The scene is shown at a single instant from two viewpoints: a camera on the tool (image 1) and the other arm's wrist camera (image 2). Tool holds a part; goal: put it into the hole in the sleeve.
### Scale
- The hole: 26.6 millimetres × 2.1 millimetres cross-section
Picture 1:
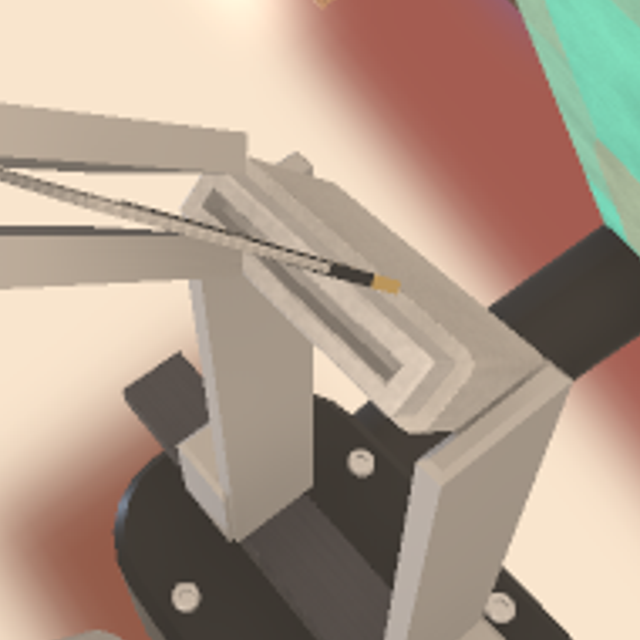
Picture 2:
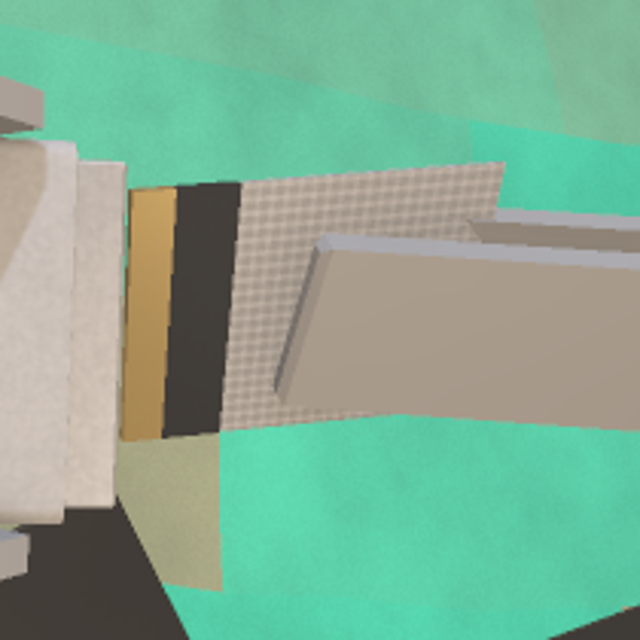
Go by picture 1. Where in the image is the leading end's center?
(283, 253)
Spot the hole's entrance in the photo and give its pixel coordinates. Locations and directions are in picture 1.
(290, 277)
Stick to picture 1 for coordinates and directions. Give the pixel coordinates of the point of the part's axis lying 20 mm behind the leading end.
(129, 210)
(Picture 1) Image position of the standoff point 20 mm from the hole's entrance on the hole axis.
(157, 256)
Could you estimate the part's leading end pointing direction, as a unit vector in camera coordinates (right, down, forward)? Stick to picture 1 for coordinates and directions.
[0.71, 0.20, 0.67]
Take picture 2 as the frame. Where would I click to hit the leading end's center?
(125, 322)
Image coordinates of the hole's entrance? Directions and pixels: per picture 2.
(112, 334)
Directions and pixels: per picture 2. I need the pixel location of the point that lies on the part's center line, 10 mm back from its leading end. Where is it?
(227, 313)
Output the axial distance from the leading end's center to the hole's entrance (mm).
1.7
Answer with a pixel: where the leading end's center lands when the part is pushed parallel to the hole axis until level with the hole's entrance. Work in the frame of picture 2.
(108, 321)
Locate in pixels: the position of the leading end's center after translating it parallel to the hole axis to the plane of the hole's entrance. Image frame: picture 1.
(293, 255)
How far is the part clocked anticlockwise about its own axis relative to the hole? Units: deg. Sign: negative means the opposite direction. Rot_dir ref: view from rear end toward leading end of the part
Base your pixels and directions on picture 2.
23
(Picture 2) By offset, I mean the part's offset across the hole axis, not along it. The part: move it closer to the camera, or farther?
Closer
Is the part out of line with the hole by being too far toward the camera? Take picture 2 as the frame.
No
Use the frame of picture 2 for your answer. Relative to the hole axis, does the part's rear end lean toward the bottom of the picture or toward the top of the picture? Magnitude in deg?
7° up
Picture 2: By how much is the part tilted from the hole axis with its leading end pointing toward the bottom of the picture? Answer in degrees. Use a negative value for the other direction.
7
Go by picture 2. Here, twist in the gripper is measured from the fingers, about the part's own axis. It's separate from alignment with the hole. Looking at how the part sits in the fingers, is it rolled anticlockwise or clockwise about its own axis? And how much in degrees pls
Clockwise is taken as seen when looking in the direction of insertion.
10° clockwise
